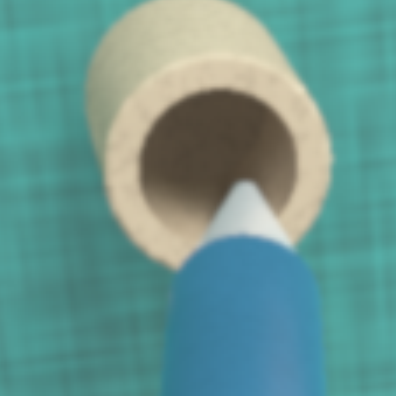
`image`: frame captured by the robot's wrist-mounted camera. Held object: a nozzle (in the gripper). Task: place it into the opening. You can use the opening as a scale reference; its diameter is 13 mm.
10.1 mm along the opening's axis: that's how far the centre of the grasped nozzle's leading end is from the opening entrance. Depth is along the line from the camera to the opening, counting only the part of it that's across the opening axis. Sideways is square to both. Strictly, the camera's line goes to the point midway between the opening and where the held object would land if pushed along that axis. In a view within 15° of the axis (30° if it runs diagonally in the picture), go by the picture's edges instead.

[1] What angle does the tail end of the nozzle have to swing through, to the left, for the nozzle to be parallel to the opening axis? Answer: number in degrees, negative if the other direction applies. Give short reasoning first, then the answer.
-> Tip at (245, 193)
30 mm back along its center line: (243, 358)
If it were straight, that would be at (302, 317)
The difference has a component of 70.9 px to the left
At about 15.46 px/mm, that's 70.9 / 15.46 = 4.6 mm
Its tail end leans asin(4.6 / 30) = 9° that way, so its tip points to the right
So: -9
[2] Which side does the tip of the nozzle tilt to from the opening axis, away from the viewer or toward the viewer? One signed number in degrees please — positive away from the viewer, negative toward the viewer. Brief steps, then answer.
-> Tip at (245, 193)
30 mm back along its center line: (243, 358)
If it were straight, that would be at (302, 317)
The difference has a component of 14.0 px away from the viewer
At about 14.52 px/mm, that's 14.0 / 14.52 = 1.0 mm
Its tail end leans asin(1.0 / 30) = 2° that way, so its tip points toward the viewer
So: -2
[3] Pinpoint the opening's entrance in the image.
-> (218, 168)
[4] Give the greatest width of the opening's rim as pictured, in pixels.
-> 162
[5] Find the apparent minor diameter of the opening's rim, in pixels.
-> 156
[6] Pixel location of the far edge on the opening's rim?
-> (250, 238)
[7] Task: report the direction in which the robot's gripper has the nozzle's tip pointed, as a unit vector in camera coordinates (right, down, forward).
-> [0.00, -0.49, 0.87]
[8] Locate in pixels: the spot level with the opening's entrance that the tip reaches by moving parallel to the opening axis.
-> (229, 160)
